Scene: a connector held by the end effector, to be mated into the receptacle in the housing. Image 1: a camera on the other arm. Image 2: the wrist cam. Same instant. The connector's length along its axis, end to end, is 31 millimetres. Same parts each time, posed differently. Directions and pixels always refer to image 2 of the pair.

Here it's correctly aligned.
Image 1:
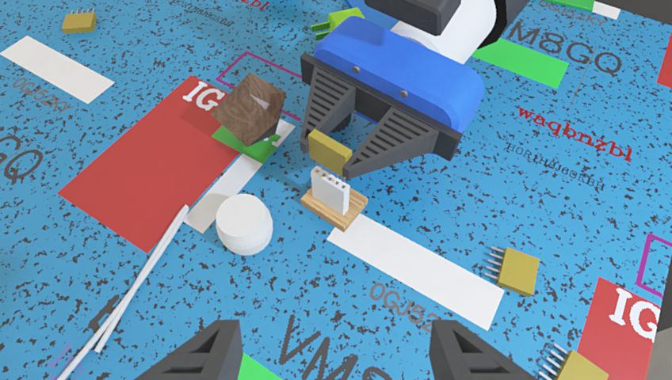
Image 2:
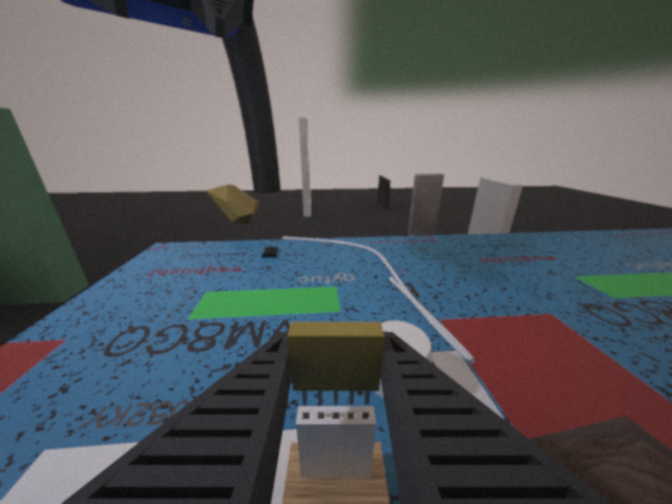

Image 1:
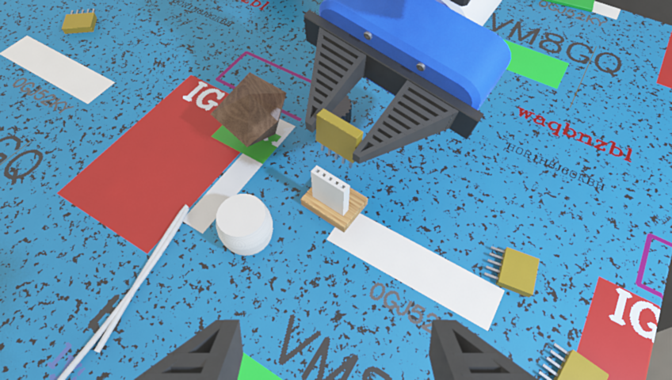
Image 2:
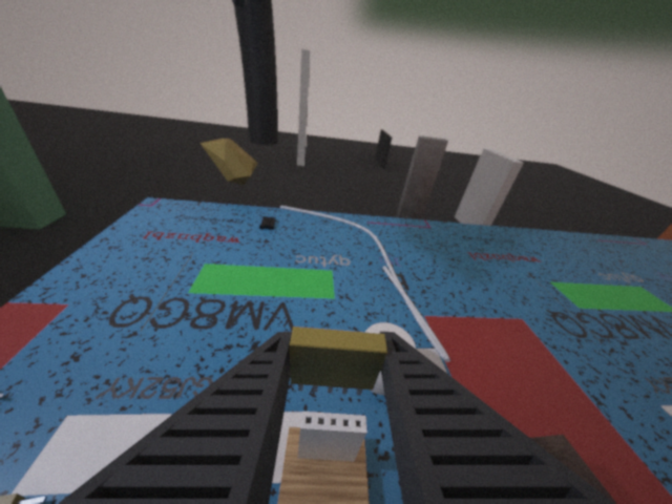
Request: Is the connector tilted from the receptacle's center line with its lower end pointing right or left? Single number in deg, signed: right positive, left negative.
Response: +1

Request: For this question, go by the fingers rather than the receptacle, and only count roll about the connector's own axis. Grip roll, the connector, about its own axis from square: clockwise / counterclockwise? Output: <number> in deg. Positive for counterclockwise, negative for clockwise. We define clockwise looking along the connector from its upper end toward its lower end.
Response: -1

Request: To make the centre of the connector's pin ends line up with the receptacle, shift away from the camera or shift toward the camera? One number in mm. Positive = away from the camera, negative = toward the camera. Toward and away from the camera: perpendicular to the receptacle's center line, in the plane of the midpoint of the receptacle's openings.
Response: +1

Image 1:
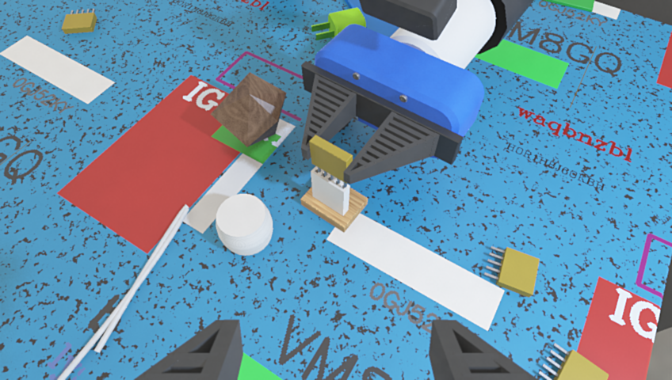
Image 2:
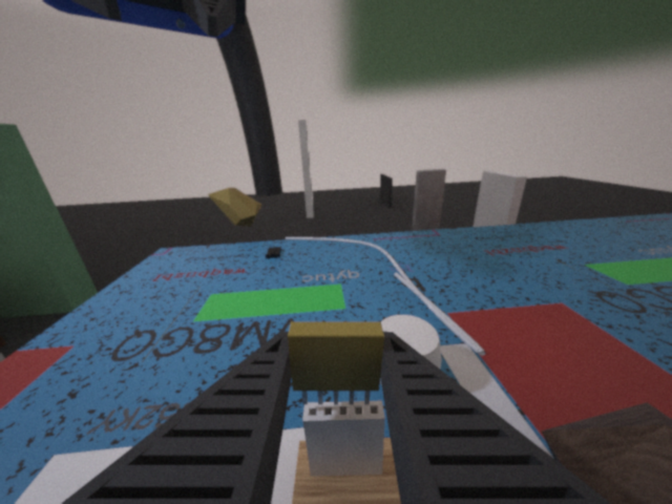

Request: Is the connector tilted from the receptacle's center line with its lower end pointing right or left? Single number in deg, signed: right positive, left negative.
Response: -2

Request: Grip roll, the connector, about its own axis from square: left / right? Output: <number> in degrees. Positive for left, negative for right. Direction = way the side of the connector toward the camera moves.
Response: 0

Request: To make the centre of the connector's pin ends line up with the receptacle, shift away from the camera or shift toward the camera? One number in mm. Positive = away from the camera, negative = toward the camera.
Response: -1

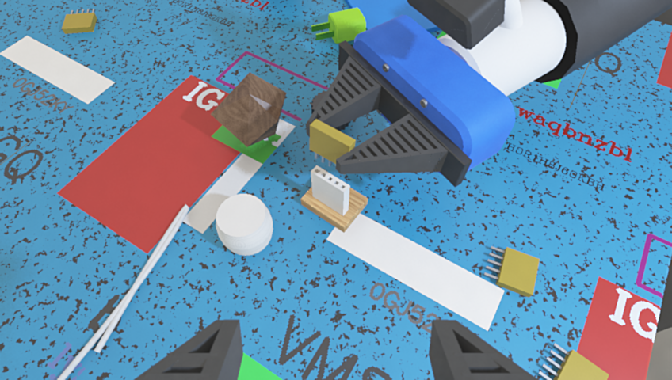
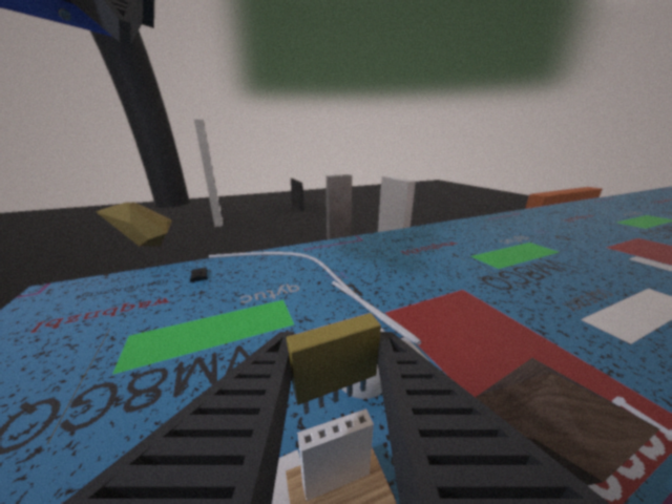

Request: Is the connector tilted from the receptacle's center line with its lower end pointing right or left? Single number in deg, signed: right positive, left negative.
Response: 0

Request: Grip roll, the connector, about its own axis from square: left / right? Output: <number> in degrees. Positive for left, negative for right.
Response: -22

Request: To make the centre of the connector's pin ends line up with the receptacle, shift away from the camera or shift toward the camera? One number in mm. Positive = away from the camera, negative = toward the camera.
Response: 0
